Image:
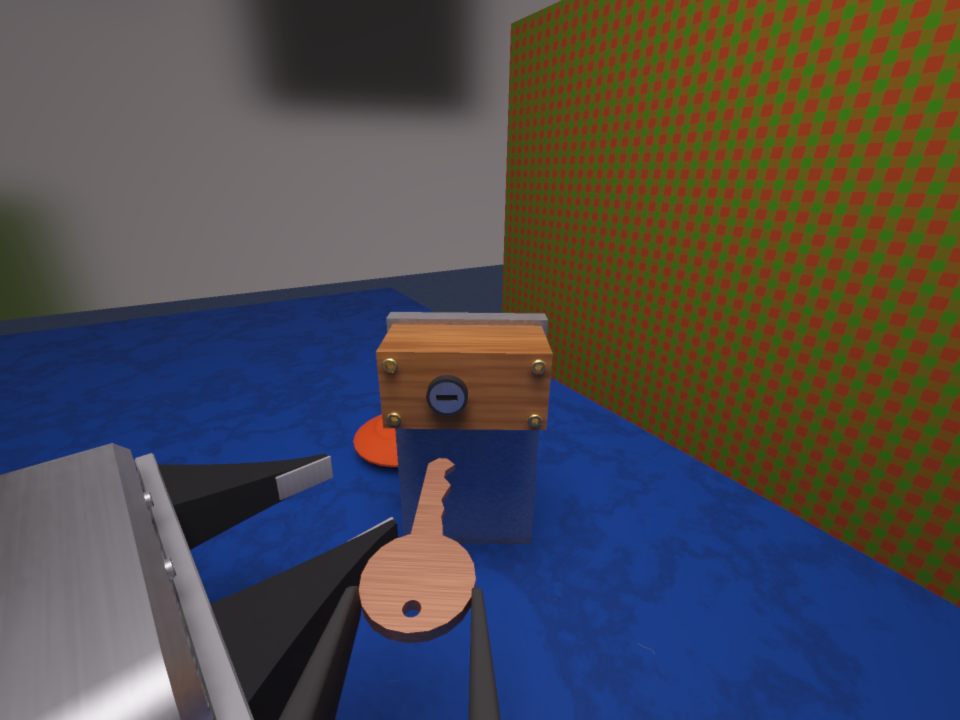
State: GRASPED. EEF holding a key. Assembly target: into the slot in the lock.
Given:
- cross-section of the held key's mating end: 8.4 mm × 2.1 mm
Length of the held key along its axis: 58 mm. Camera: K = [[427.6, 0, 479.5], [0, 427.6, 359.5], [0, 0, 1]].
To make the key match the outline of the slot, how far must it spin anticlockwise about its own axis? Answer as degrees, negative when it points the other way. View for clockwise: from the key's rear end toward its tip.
0
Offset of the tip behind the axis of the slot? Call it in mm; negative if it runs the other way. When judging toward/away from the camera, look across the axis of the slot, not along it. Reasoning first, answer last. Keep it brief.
Tip at (442, 461), slot at (446, 397)
Gap along the axis ≈ 42.2 mm
Pushed straight in, it lands at (451, 398)
Its miss has a component of 0.4 px away from the viewer
Scale that way ≈ 2.12 px/mm
Offset = 0.4 / 2.12 = 0.2 mm
=> +0.2
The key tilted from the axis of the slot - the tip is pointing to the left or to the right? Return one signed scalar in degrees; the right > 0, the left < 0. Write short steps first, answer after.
Tip at (442, 461)
50 mm back along its center line: (414, 601)
If it were straight, that would be at (423, 601)
The difference has a component of 8.9 px to the left
At about 4.61 px/mm, that's 8.9 / 4.61 = 1.9 mm
Its rear end leans asin(1.9 / 50) = 2° that way, so its tip points to the right
=> +2
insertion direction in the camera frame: [0.00, -0.39, 0.92]
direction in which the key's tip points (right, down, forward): [0.04, -0.39, 0.92]
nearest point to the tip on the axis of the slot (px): (437, 459)
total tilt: 2°
